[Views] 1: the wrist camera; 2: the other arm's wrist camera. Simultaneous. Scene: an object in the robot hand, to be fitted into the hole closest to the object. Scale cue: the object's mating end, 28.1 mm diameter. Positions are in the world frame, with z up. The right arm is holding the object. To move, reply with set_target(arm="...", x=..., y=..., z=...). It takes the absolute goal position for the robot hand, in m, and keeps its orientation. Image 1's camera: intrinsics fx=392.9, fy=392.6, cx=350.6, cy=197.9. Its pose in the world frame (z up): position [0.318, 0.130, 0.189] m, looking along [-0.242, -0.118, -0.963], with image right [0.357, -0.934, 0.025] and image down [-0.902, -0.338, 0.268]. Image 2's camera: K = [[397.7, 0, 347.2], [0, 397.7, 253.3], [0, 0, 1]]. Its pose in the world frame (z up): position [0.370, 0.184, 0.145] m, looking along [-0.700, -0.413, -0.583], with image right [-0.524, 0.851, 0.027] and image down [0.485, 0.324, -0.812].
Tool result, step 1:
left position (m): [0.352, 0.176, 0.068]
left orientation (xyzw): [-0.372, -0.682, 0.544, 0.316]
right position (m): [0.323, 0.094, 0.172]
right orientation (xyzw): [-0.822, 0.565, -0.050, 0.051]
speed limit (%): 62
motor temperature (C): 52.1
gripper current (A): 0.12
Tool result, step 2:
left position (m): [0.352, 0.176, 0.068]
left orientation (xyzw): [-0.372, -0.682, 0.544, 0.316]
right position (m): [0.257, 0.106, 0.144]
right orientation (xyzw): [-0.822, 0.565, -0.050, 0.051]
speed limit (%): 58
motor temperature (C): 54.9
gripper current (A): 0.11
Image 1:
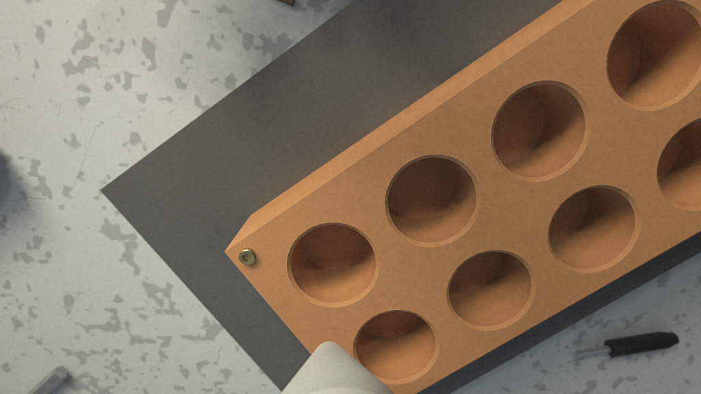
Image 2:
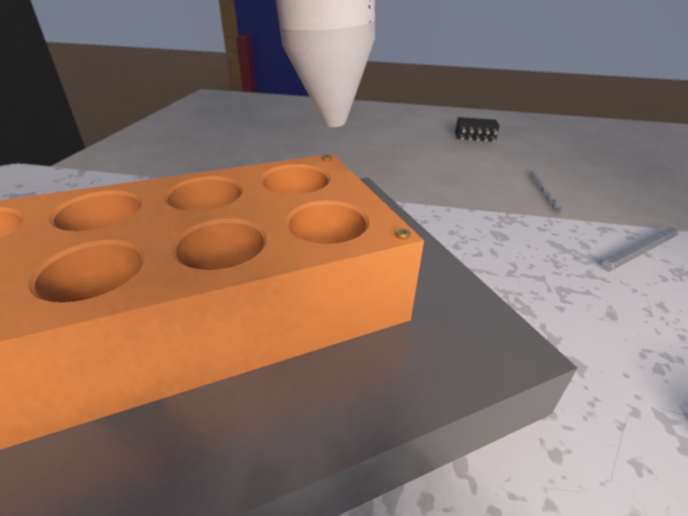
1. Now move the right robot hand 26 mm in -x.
set_target(arm="right", x=0.231, y=0.106, z=0.144)
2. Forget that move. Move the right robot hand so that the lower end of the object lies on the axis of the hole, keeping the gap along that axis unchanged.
set_target(arm="right", x=0.265, y=0.108, z=0.144)
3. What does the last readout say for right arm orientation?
[-0.822, 0.565, -0.050, 0.051]
